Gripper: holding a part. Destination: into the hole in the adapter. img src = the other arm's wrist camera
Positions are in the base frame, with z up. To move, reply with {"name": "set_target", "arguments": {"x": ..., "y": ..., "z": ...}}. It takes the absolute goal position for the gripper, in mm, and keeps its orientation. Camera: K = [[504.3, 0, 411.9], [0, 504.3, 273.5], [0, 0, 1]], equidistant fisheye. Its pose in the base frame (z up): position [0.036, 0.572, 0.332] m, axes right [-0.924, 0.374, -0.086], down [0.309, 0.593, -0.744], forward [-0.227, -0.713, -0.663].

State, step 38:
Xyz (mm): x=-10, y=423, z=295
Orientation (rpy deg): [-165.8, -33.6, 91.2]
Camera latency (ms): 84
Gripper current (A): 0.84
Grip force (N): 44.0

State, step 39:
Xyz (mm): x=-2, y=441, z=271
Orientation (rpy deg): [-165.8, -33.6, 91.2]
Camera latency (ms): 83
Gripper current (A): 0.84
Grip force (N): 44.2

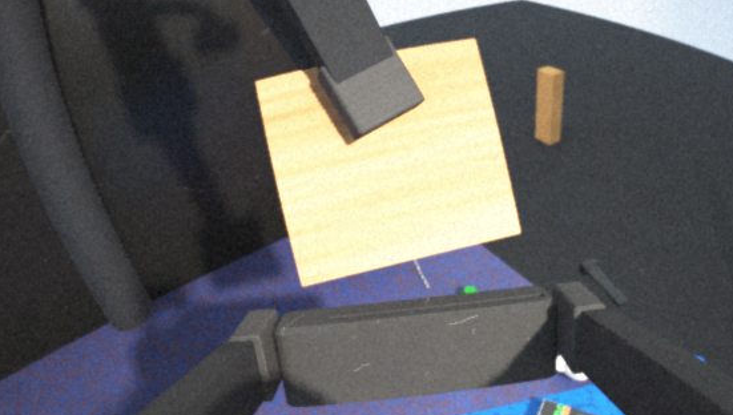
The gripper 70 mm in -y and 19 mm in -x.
{"name": "set_target", "arguments": {"x": -21, "y": 371, "z": 271}}
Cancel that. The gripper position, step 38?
x=-10, y=423, z=295
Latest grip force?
44.2 N
